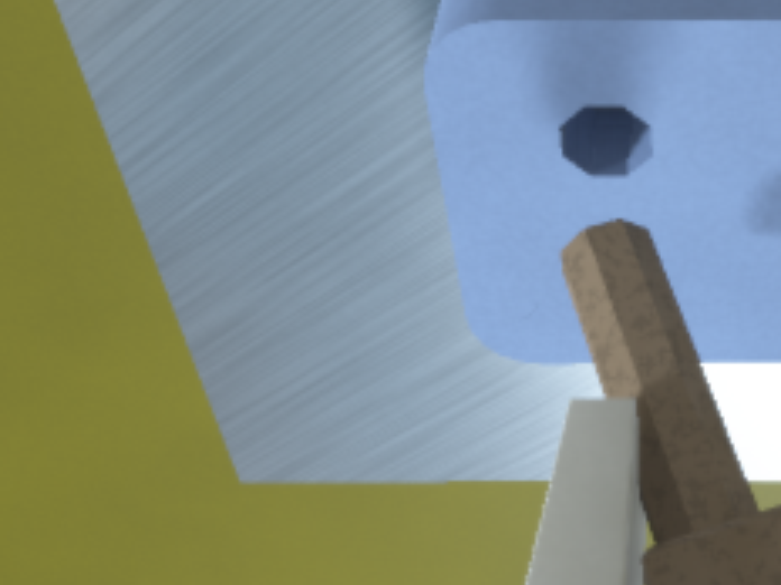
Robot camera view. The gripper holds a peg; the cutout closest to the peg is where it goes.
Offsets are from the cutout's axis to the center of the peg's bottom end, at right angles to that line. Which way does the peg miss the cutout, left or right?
right

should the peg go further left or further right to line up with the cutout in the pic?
further left

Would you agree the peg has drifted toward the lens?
No

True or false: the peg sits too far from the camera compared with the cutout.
True

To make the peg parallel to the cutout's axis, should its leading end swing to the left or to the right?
Right

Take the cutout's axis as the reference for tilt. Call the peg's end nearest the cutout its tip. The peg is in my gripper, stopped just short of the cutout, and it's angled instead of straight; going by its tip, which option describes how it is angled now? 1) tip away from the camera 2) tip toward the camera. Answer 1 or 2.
2

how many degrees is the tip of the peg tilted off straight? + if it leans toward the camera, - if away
+7°
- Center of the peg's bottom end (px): (604, 248)
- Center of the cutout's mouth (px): (606, 141)
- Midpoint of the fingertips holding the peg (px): (738, 462)
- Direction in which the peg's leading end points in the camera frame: [-0.33, -0.75, 0.58]
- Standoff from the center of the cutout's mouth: 8.6 mm
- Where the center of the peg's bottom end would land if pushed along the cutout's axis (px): (609, 183)
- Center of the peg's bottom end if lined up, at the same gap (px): (600, 206)
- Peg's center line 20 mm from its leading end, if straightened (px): (589, 429)
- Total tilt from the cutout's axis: 21°
